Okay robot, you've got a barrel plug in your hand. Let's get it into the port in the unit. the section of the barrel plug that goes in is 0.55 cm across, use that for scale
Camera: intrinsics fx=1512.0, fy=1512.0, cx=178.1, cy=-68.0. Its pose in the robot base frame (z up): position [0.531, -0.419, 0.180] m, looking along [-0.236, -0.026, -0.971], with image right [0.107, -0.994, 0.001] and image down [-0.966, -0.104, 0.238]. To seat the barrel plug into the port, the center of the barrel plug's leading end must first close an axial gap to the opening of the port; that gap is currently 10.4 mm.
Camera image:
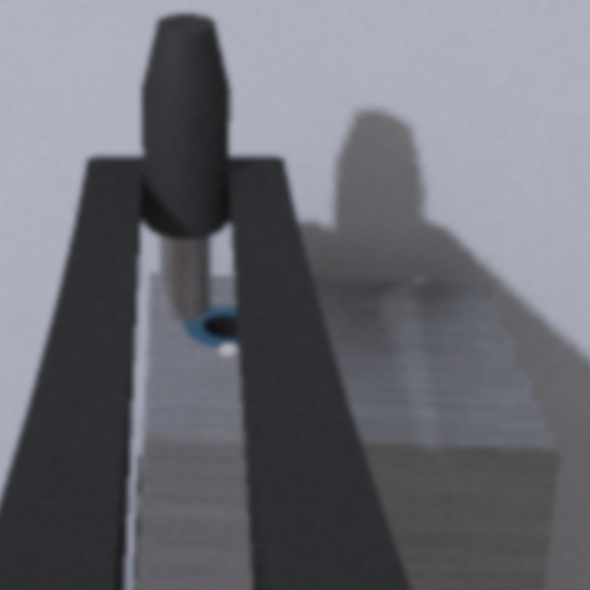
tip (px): [185, 312]
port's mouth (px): [227, 327]
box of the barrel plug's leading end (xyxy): [167, 303, 203, 322]
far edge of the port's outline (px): [227, 315]
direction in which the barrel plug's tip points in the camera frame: [0.00, 0.96, 0.28]
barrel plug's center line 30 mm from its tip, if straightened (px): [198, 45]
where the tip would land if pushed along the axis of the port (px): [181, 400]
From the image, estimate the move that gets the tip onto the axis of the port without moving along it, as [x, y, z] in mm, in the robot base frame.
[0.3, -5.5, -16.6]
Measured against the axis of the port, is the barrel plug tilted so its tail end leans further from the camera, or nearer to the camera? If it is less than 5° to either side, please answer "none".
none
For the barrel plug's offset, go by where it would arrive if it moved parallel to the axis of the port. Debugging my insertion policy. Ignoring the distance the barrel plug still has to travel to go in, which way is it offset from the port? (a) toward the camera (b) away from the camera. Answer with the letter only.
a
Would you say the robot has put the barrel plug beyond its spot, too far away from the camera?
No
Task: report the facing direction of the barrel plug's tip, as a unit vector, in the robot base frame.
[-0.99, -0.11, -0.04]
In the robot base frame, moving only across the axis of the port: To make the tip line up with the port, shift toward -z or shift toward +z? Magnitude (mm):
-z, 17 mm
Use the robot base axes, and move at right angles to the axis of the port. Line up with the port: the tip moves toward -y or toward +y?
-y
